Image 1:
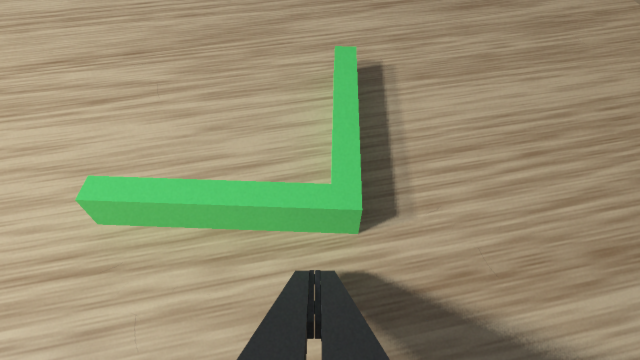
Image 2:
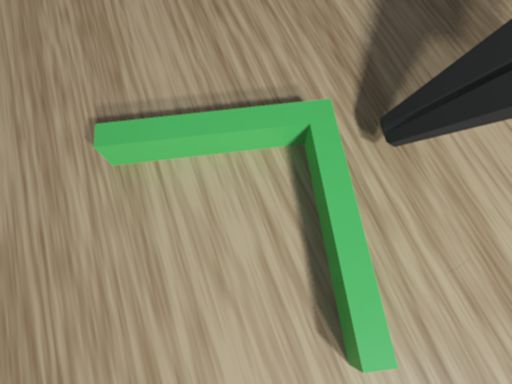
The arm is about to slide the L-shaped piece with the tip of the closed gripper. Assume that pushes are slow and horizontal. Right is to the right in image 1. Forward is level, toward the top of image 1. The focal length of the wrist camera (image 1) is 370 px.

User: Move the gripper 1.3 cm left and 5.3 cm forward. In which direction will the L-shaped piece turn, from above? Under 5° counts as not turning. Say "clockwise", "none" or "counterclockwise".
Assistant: none
